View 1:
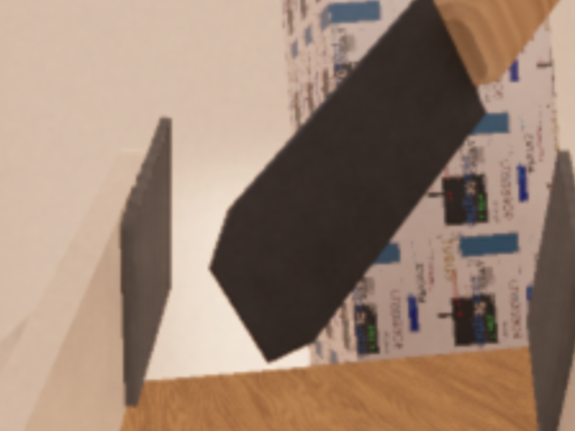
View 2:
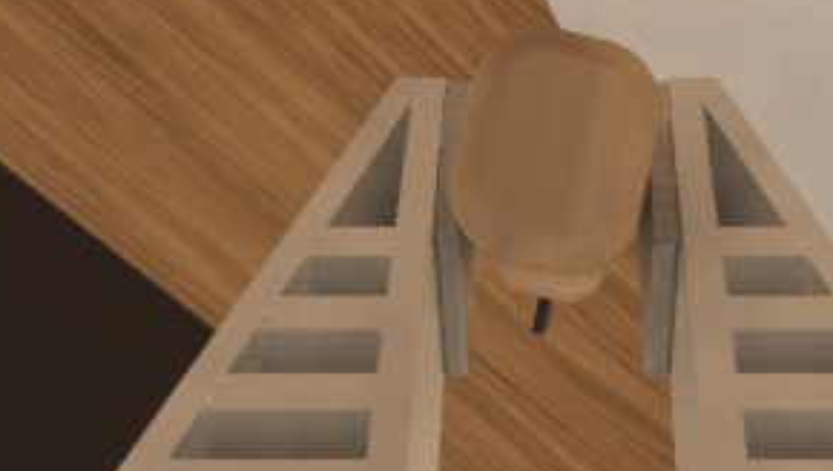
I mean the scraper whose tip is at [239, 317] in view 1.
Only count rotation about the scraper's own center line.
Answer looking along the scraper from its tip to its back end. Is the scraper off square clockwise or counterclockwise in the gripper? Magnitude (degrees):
counterclockwise, 13.7 degrees
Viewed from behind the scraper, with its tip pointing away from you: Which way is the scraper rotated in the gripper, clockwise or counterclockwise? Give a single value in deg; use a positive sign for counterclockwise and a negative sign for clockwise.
-13.7
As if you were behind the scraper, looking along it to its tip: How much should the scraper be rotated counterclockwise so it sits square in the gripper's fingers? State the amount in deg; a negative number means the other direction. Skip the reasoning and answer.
+13.7
